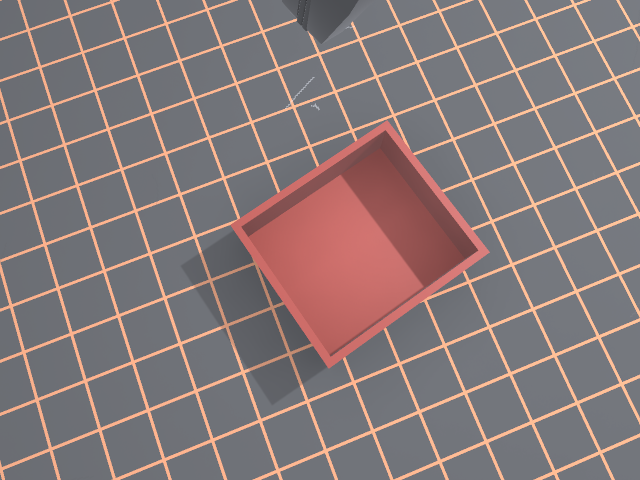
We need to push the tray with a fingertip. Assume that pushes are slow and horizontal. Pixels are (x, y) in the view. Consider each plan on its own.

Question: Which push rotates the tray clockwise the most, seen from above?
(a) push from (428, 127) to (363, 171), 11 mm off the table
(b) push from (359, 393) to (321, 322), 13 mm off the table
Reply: (b)

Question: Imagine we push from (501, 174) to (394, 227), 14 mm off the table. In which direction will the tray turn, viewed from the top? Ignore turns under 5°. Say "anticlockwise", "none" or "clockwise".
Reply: none

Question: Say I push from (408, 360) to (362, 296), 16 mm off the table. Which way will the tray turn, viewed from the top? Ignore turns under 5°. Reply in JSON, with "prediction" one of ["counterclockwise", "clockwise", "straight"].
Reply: {"prediction": "clockwise"}
